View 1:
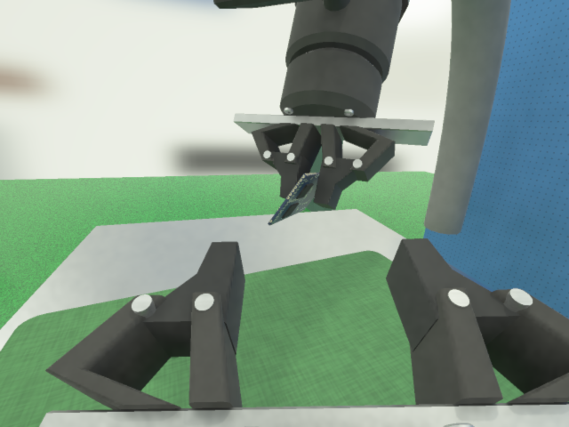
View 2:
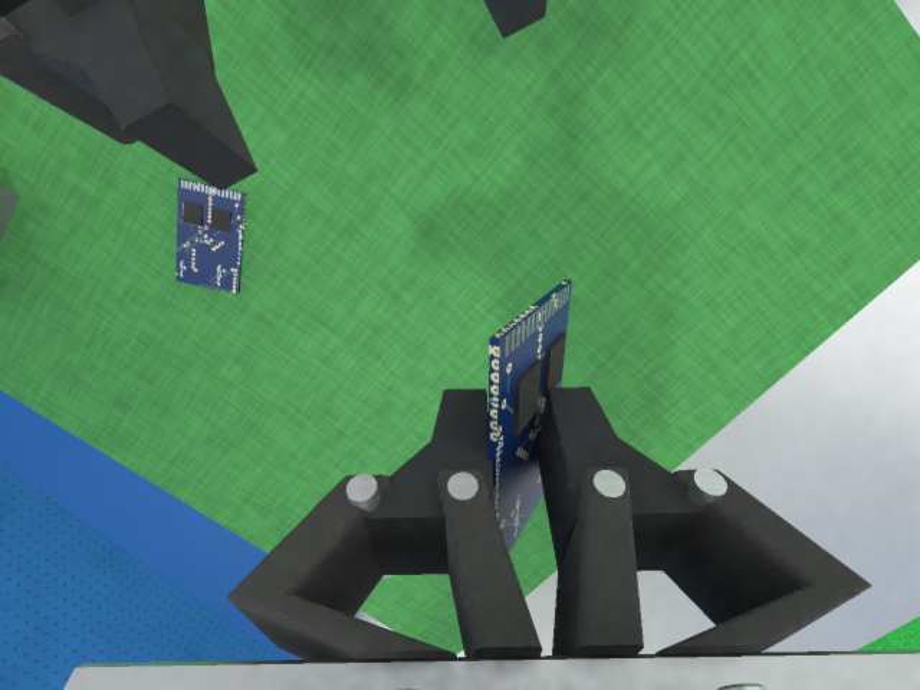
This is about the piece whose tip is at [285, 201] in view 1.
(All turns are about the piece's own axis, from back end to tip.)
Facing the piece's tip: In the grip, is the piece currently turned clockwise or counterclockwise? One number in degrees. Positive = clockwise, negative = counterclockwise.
+31
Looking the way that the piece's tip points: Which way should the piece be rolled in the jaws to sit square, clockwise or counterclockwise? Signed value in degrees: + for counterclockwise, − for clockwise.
-31
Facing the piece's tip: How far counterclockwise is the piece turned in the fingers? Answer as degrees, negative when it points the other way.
-31
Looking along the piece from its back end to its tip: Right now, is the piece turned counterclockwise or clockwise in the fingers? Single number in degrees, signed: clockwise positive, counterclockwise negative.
-31
